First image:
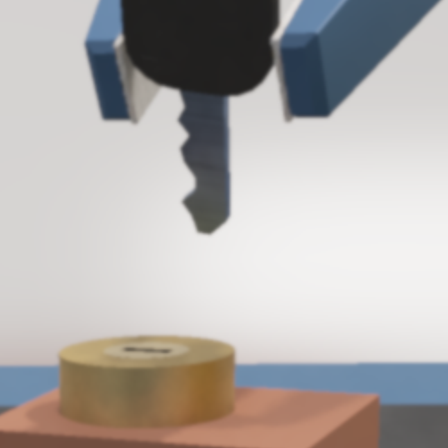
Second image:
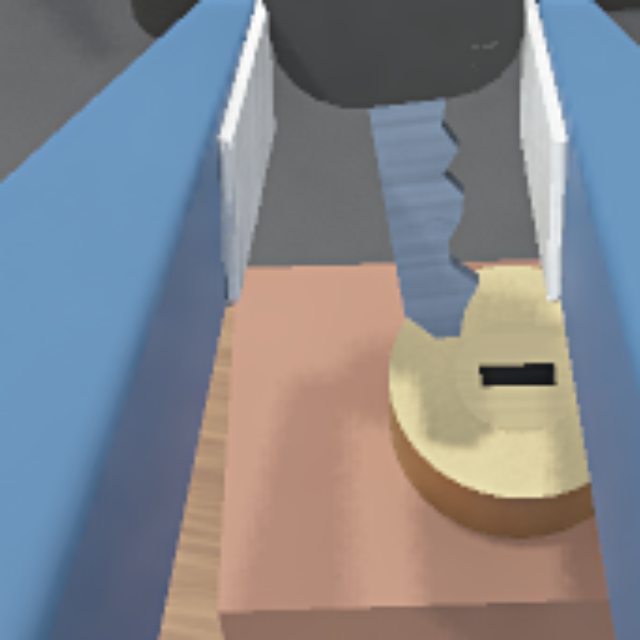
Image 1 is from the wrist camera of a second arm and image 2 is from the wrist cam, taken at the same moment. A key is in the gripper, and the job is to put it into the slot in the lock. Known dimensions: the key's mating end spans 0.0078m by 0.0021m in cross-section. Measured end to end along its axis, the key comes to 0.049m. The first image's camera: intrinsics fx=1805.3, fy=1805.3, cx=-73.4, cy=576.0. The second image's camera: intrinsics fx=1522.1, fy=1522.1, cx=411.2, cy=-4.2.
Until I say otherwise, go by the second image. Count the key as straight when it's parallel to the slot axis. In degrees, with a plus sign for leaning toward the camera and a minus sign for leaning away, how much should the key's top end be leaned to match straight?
+26°
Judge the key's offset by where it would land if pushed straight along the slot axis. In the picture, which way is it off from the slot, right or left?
left
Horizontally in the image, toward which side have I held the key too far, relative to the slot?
The left.
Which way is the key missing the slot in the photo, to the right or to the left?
It's missing it to the left.
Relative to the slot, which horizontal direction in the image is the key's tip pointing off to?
Right
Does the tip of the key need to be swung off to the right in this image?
No.
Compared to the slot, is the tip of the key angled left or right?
Right.
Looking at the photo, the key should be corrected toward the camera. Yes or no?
No
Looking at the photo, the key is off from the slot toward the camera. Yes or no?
Yes
